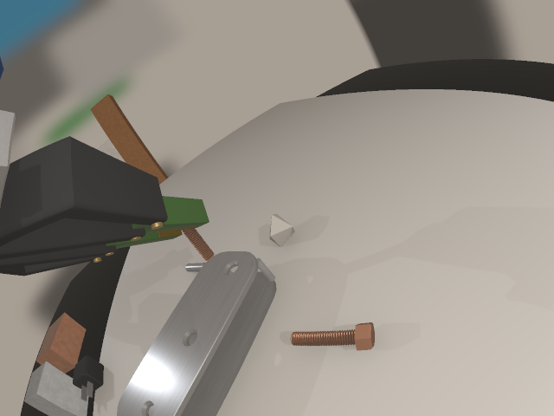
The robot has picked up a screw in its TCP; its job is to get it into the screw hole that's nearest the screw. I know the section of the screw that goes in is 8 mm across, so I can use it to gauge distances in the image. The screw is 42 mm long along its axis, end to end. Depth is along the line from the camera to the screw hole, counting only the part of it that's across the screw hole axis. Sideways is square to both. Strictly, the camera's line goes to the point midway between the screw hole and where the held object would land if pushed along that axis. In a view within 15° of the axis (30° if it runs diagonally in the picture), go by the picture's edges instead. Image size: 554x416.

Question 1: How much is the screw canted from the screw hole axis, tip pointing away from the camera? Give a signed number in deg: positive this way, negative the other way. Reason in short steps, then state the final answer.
If it were straight, the screw would be seen about 62° from end-on
It's seen about 67° from end-on
Its top leans 67 - 62 = 5° away from the camera, so its tip points towards the camera
Final answer: -5
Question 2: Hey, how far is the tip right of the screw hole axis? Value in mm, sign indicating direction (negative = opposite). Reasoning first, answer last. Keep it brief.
Tip at (209, 256), screw hole at (231, 267)
Gap along the axis ≈ 14.6 mm
Pushed straight in, it lands at (222, 270)
Its miss has a component of 8.0 px left
Scale that way ≈ 1.46 px/mm
Offset = 8.0 / 1.46 = 5.5 mm
Final answer: -5.5
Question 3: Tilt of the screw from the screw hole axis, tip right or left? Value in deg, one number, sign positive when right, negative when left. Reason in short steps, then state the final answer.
Tip at (209, 256)
20 mm back along its center line: (191, 233)
If it were straight, that would be at (190, 235)
The difference has a component of 2.2 px right
At about 1.59 px/mm, that's 2.2 / 1.59 = 1.4 mm
Its top leans asin(1.4 / 20) = 4° that way, so its tip points left
Final answer: -4
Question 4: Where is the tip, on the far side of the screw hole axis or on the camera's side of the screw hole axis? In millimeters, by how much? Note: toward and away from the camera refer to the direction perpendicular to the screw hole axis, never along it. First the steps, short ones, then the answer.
Tip at (209, 256), screw hole at (231, 267)
Gap along the axis ≈ 14.6 mm
Pushed straight in, it lands at (222, 270)
Its miss has a component of 3.7 px away from the camera
Scale that way ≈ 0.81 px/mm
Offset = 3.7 / 0.81 = 4.6 mm
Final answer: 4.6 mm to the far side
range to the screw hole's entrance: 16.0 cm
